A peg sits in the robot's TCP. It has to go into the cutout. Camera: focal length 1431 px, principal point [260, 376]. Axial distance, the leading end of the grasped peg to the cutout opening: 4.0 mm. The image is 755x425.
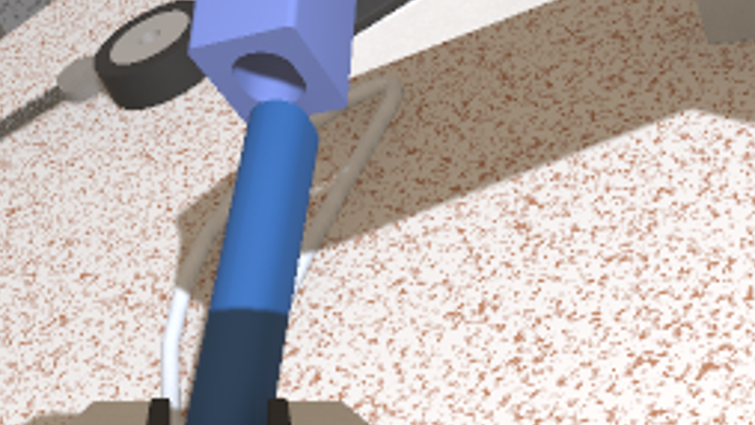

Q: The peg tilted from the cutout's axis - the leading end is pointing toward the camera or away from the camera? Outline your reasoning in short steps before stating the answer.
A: If it were straight, the peg would be seen about 56° from end-on
It's seen about 48° from end-on
Its rear end leans 56 - 48 = 8° toward the camera, so its leading end points away from the camera
=> away
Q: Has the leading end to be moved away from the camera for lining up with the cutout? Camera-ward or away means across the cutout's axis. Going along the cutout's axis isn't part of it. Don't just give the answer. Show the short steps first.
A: Leading end at [284, 129], cutout at [269, 79]
Gap along the axis ≈ 4.0 mm
Pushed straight in, it lands at [286, 103]
Its miss has a component of 22.5 px away from the camera
Scale that way ≈ 4.66 px/mm
Offset = 22.5 / 4.66 = 4.8 mm
=> no
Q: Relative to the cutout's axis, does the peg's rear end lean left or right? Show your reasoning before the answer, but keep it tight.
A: Leading end at [284, 129]
30 mm back along its center line: [248, 321]
If it were straight, that would be at [261, 343]
The difference has a component of 16.0 px left
At about 8.59 px/mm, that's 16.0 / 8.59 = 1.9 mm
Its rear end leans asin(1.9 / 30) = 4° that way, so its leading end points right
=> left
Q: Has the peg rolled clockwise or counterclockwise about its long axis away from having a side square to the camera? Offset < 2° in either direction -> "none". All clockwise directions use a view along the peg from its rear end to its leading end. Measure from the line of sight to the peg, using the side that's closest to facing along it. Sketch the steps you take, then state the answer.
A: Across its leading end, its midline runs from [256, 135] to [312, 123]
Square to the camera, that would run from [253, 123] to [314, 135]
So it's rolled about 31° counterclockwise
=> counterclockwise
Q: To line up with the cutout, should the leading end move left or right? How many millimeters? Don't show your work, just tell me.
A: 2.5 mm left
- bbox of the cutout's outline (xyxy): [231, 52, 306, 104]
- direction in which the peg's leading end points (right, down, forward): [0.15, -0.83, 0.54]
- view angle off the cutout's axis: 54°
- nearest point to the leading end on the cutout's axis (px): [266, 105]
